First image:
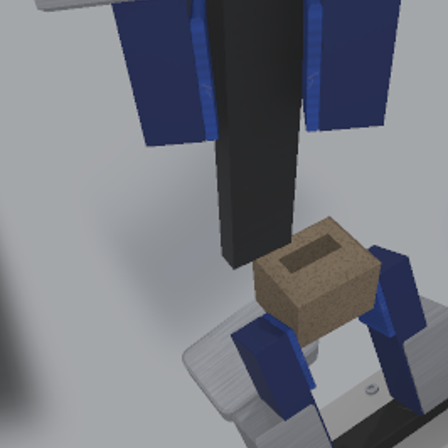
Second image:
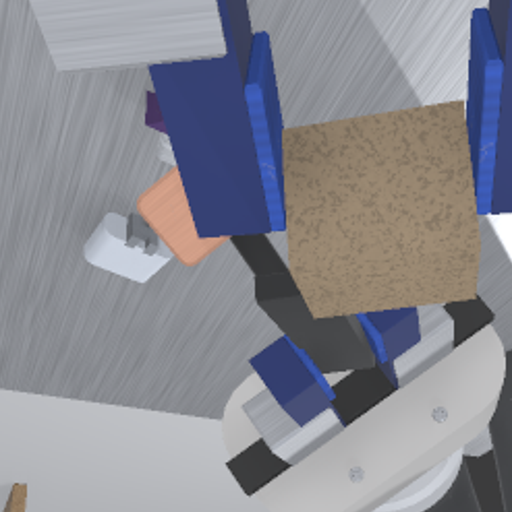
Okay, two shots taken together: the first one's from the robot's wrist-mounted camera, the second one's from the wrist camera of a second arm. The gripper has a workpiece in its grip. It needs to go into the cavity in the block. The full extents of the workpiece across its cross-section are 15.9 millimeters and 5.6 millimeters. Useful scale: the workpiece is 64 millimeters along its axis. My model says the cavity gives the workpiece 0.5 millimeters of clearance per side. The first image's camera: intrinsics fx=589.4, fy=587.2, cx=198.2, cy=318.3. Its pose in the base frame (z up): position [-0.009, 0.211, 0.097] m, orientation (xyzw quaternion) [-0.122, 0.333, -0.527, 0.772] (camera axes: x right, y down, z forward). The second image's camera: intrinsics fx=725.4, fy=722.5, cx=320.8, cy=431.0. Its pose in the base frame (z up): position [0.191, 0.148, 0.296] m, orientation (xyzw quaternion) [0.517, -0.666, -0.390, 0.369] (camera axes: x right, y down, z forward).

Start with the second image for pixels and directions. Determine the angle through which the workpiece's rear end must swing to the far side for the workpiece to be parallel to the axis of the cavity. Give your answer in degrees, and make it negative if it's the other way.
-0.5
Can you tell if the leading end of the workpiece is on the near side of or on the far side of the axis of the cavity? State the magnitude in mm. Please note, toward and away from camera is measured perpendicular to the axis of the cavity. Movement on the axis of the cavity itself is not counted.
11.2 mm to the far side
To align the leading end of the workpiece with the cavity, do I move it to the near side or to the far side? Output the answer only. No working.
near side
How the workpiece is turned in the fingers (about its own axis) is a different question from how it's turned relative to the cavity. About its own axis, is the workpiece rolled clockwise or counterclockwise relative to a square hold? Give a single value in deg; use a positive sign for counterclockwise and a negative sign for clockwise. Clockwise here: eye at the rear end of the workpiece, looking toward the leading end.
31.0
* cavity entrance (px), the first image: [310, 253]
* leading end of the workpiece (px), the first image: [256, 250]
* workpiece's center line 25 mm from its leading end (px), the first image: [257, 164]
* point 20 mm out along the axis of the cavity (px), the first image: [311, 198]
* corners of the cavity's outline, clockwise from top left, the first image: [278, 259], [328, 233], [342, 246], [291, 273]
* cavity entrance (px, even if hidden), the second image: [384, 258]
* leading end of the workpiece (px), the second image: [291, 283]
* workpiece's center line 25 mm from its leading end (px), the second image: [318, 320]
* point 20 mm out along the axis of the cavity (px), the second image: [392, 300]
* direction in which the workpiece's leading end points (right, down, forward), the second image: [-0.22, -0.16, -0.96]
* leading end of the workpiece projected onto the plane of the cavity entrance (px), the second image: [269, 241]
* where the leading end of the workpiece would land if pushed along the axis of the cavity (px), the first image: [260, 300]
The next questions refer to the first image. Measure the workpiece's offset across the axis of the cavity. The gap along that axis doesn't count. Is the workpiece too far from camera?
No
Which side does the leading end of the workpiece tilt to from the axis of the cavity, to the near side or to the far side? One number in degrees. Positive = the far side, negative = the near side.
-0.6
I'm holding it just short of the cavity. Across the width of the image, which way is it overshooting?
To the left.
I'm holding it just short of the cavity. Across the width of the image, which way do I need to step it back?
To the right.
